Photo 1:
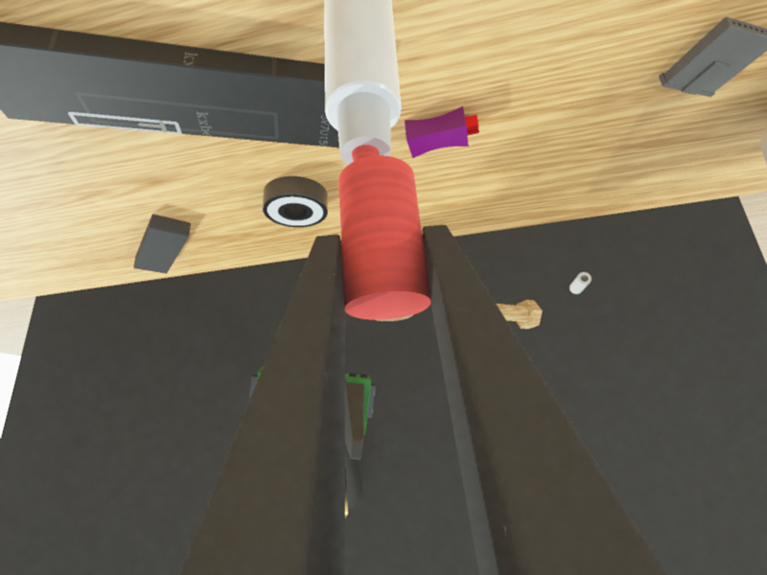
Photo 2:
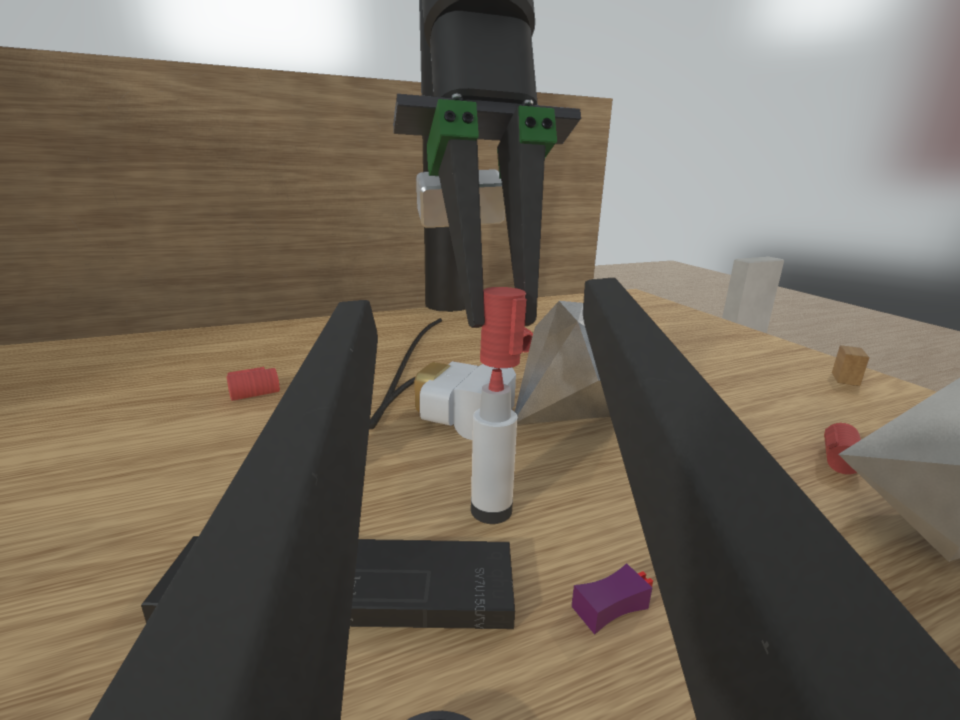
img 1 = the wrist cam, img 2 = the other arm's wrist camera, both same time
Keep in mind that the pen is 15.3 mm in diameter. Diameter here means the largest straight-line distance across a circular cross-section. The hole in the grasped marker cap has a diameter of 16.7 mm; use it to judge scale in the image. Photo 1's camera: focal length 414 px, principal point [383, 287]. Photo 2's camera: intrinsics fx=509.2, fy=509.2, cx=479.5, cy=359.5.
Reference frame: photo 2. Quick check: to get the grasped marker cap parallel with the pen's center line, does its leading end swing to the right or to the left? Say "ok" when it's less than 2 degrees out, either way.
ok

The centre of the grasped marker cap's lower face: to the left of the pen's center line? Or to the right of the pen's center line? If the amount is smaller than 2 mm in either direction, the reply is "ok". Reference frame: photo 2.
ok

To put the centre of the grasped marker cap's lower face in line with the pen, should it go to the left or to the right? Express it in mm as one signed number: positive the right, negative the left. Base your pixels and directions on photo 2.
-1.2

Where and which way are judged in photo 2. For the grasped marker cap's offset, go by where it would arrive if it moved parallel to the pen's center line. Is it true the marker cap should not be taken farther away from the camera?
Yes

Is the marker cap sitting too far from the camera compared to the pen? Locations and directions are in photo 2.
Yes
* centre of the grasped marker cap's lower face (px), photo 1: [376, 179]
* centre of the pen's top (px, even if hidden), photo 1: [367, 183]
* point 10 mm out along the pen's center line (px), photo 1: [368, 216]
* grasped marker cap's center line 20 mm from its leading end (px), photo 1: [382, 250]
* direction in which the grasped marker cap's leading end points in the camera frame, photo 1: [-0.08, -0.93, 0.36]
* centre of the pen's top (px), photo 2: [497, 370]
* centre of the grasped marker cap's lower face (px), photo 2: [499, 361]
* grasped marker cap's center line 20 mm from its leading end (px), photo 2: [502, 321]
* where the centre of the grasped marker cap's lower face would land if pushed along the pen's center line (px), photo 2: [499, 365]
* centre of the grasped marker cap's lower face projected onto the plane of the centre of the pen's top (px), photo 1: [376, 171]
